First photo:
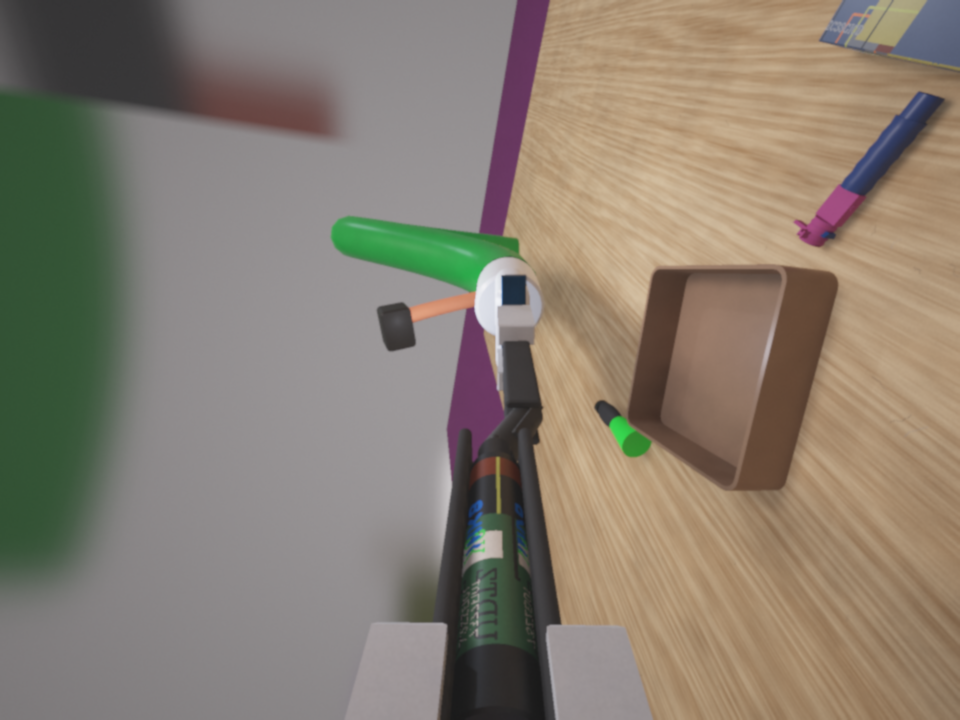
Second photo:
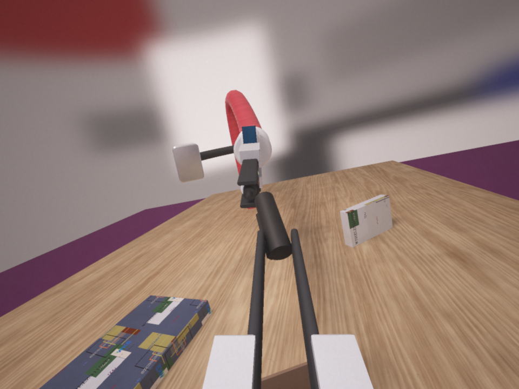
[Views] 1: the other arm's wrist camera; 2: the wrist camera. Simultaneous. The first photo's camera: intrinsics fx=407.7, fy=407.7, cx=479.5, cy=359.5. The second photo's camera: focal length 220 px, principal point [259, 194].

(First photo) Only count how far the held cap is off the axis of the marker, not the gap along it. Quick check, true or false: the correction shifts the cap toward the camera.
True
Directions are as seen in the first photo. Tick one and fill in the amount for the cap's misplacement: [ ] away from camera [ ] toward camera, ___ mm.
Away from camera, 12 mm
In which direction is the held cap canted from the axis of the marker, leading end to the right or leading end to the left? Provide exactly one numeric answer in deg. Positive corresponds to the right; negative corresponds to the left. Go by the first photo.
-19
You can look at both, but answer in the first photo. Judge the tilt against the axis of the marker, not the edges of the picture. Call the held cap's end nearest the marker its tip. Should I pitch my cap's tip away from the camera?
Yes.
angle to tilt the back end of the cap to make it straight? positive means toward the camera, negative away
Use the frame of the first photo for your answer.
+10°
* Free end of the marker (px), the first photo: [495, 438]
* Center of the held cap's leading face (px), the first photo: [495, 458]
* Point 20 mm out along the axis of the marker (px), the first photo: [494, 412]
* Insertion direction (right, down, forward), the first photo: [-0.03, 0.39, -0.92]
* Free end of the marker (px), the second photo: [249, 197]
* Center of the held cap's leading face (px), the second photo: [263, 198]
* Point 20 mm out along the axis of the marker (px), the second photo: [248, 208]
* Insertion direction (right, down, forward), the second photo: [-0.01, -0.39, 0.92]
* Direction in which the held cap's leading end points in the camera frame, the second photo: [-0.20, -0.65, 0.73]
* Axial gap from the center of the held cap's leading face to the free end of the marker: 4 mm
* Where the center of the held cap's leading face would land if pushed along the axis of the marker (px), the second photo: [263, 196]
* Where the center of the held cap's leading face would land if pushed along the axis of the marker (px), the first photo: [495, 464]
